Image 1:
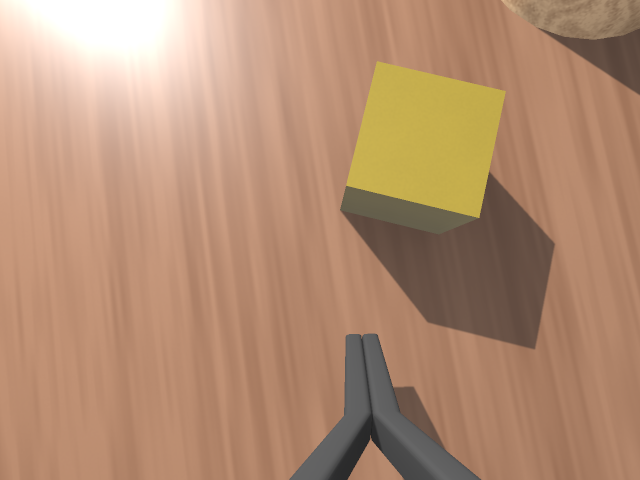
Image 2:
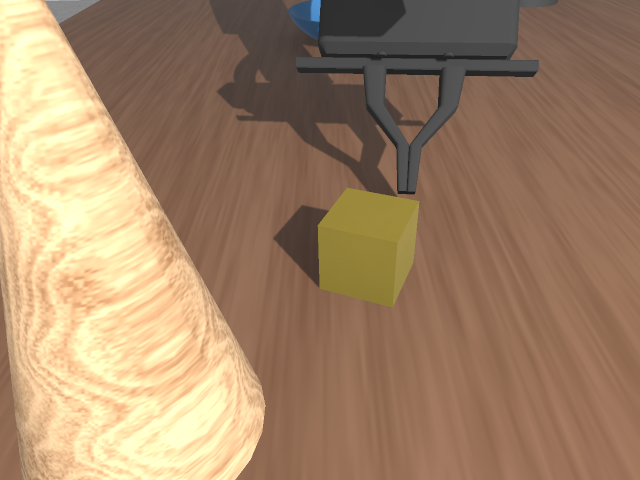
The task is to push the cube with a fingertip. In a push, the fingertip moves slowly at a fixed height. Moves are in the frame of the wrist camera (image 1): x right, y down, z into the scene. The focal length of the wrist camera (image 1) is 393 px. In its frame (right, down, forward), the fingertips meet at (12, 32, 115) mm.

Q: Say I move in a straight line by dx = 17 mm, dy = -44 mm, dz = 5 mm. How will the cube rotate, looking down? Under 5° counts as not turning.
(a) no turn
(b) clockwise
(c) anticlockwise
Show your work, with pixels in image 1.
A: The push goes from (361, 349) to (414, 199).
In image 1, it goes mostly up.
The center of mass is at (411, 158). Projected to the push's height, it's at (408, 162).
The push's line passes right of the center of mass.
Pushing up, right of the center of mass, turns it counterclockwise.
Answer: c

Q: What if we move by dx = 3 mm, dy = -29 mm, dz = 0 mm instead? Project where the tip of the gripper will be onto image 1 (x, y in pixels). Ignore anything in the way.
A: (369, 250)

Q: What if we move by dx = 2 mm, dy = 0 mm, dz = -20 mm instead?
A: (377, 372)

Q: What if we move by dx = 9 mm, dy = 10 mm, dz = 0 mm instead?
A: (391, 384)
